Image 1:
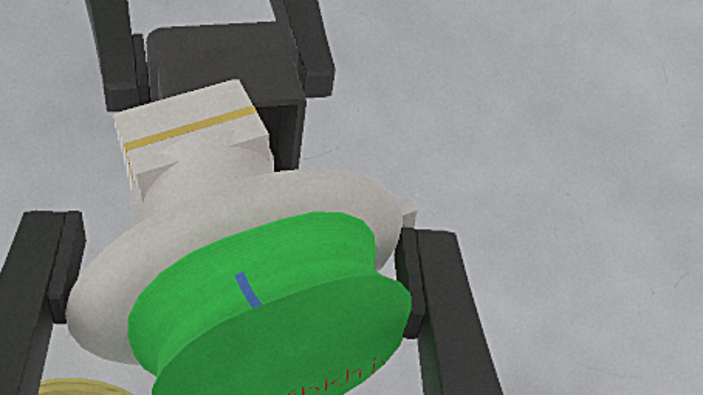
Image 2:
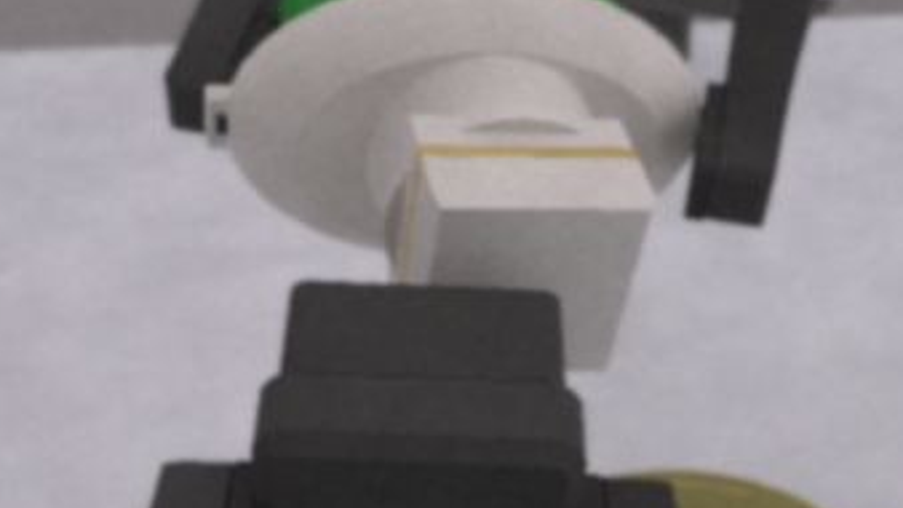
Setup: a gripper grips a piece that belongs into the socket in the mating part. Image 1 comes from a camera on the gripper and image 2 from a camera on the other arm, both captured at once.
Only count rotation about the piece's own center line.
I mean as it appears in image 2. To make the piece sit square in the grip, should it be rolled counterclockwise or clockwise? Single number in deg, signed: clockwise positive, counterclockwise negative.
-5
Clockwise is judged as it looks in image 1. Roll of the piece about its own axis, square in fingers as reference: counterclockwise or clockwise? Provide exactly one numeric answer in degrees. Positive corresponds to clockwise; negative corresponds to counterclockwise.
-5
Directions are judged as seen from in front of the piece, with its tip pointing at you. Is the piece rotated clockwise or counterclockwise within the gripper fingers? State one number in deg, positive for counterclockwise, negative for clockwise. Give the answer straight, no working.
-5
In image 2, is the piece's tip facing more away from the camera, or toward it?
Toward
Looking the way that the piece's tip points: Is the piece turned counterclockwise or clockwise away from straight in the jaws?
Counterclockwise
